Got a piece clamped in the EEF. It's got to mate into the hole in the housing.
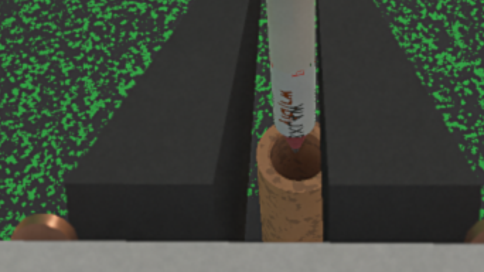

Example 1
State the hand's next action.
It's lined up and straight, so slide it straight in.
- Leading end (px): (295, 151)
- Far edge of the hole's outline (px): (297, 129)
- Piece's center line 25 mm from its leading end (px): (293, 87)
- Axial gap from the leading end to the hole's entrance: 1.0 mm
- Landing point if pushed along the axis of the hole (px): (295, 153)
